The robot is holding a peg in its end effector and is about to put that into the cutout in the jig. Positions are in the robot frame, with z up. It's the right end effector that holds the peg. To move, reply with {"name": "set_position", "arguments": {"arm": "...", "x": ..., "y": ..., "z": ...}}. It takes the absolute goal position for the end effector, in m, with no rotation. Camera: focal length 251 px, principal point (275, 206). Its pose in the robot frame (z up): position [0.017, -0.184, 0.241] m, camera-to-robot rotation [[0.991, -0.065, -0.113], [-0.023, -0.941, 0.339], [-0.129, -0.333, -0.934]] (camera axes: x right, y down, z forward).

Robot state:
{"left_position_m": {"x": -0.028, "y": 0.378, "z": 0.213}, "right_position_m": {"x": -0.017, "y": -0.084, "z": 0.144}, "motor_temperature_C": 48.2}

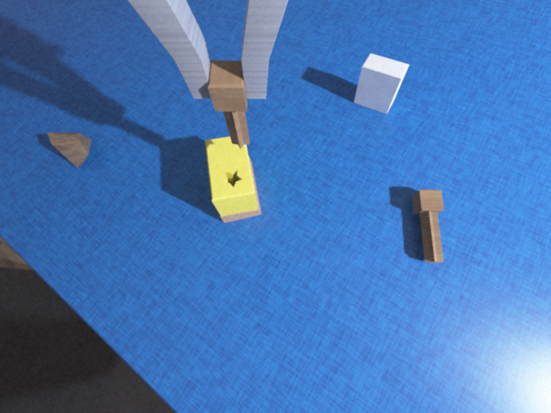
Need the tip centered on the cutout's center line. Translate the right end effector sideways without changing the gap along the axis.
{"name": "set_position", "arguments": {"arm": "right", "x": -0.027, "y": -0.098, "z": 0.146}}
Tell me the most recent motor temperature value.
48.2 C
